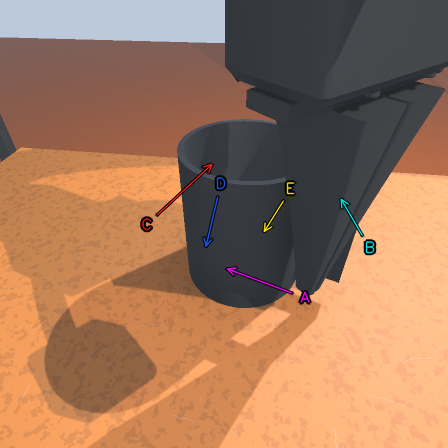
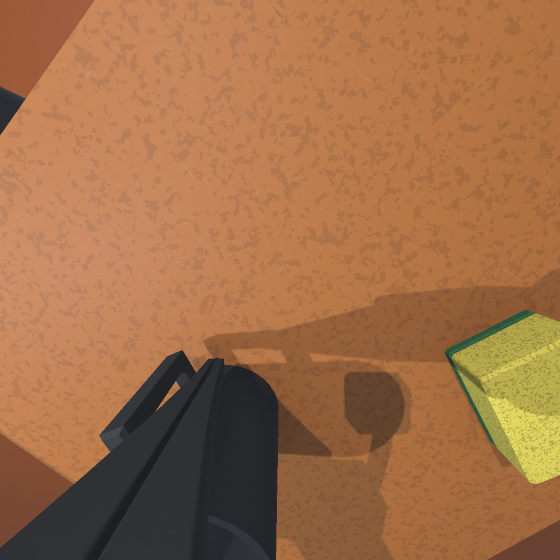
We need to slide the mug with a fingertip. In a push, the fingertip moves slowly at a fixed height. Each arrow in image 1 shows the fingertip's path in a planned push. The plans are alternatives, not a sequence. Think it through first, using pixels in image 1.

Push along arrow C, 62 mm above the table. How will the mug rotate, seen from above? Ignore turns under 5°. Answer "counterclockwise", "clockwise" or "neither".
Center of mass: (253, 223)
Path: (157, 214) to (211, 164)
Looking along the push, its line passes 43 mm left of the center of mass.
Pushing on the left turns it clockwise.
Answer: clockwise

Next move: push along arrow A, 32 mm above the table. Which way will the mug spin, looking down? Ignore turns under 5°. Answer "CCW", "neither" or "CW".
Center of mass: (253, 223)
Path: (292, 293) to (227, 268)
Looking along the push, its line passes 36 mm left of the center of mass.
Pushing on the left turns it clockwise.
Answer: CW
